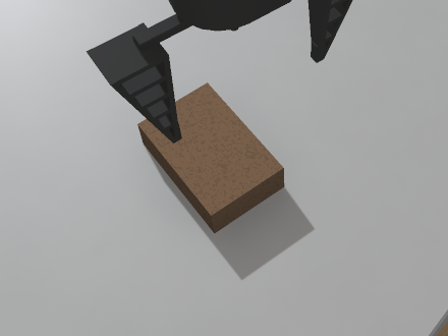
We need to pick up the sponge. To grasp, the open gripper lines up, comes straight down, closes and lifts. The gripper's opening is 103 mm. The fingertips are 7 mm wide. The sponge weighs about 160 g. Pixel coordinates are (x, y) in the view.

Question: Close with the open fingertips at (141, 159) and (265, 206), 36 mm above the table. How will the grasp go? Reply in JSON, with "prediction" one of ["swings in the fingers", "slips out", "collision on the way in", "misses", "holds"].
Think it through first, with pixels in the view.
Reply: Way in: clear.
Between the pads: nothing. They close 7 mm short of it.
Answer: {"prediction": "misses"}
